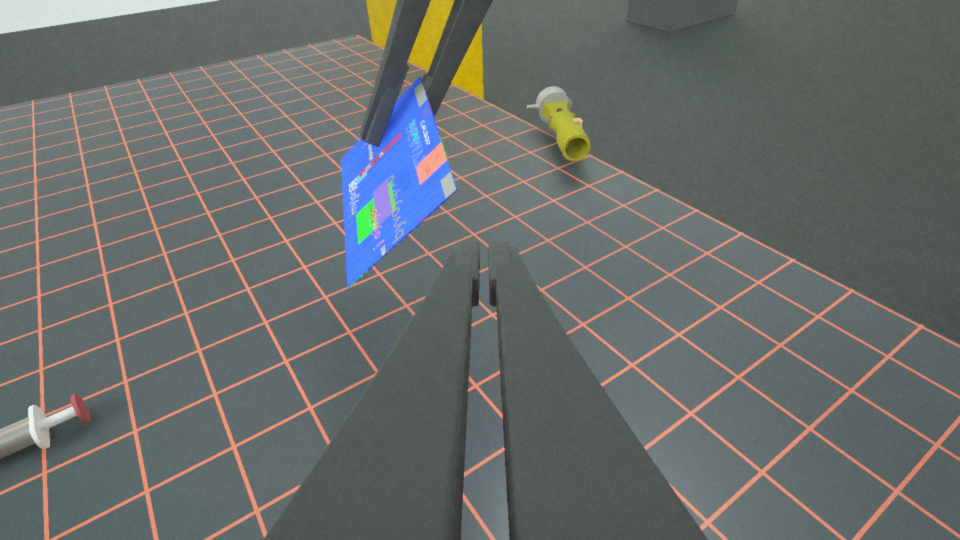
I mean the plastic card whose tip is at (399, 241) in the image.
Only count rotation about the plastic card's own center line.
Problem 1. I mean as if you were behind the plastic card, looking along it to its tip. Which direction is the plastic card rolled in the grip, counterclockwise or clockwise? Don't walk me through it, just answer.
Counterclockwise

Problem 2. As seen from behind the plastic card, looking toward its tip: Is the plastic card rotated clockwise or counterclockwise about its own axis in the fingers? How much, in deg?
Counterclockwise, 17 degrees

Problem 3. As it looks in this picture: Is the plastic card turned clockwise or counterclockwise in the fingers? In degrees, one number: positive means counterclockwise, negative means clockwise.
-17
